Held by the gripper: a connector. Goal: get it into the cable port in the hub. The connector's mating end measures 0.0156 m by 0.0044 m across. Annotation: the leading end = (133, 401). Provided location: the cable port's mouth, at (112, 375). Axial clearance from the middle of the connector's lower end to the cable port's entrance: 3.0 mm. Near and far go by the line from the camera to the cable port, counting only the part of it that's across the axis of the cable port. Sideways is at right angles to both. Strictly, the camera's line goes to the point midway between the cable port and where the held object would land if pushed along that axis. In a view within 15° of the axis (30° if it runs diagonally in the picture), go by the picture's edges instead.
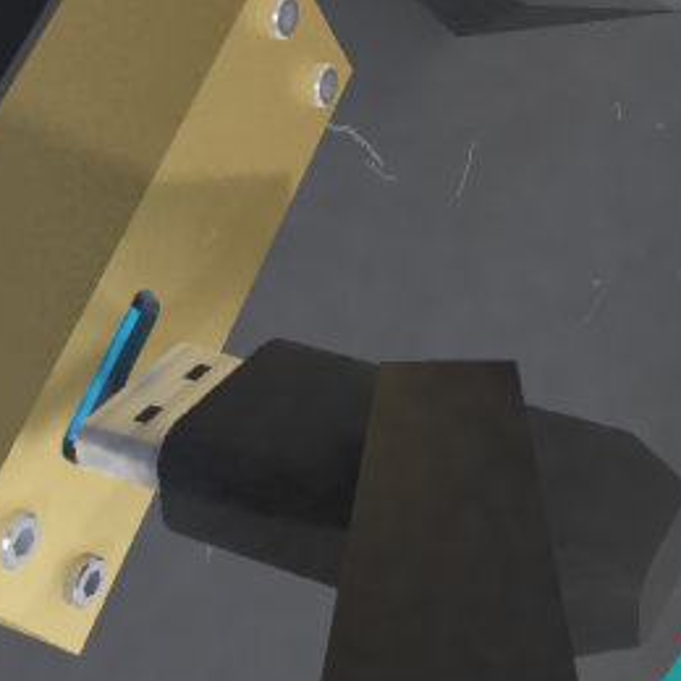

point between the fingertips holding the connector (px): (448, 482)
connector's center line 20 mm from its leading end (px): (330, 461)
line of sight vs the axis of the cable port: 57 deg
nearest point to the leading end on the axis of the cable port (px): (140, 384)
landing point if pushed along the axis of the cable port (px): (104, 392)
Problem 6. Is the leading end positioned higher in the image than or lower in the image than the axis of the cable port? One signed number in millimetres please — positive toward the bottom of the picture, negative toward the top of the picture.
1.6
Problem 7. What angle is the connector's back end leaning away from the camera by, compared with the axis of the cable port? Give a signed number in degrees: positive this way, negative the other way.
-2
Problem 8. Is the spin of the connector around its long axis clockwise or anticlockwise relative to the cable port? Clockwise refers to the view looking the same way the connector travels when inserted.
clockwise
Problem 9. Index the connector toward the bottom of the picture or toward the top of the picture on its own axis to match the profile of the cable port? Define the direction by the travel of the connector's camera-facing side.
down
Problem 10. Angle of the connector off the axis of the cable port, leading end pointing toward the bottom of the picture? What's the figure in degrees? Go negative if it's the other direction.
0
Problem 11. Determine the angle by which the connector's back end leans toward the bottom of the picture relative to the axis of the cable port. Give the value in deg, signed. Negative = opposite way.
0
